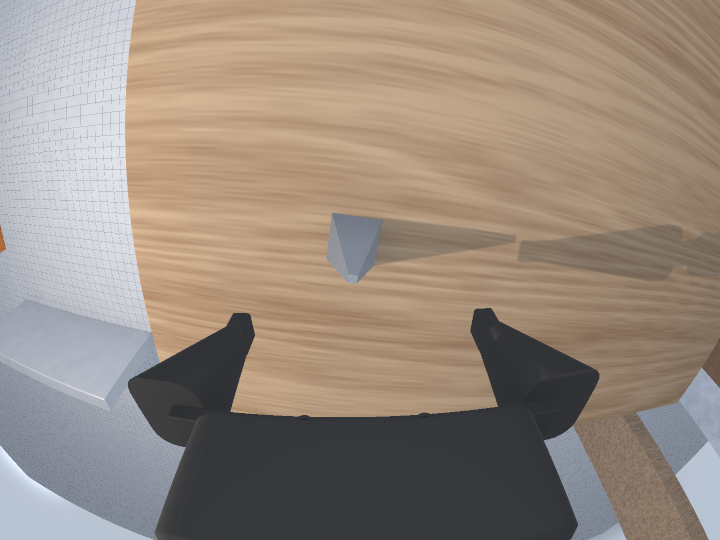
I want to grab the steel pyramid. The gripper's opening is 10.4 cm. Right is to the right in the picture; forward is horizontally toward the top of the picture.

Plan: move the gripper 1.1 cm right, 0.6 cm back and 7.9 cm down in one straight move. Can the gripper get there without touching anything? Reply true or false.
true

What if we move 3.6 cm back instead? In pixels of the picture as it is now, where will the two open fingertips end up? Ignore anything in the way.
[265, 378] and [458, 375]

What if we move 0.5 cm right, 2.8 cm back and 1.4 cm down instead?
[276, 350] and [463, 345]

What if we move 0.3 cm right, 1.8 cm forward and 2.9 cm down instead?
[267, 263] and [465, 259]

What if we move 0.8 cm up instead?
[248, 335] and [476, 331]

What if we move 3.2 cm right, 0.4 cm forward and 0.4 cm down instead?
[319, 314] and [529, 306]

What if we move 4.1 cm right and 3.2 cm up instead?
[334, 374] and [573, 356]

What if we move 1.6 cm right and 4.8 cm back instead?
[296, 395] and [480, 388]
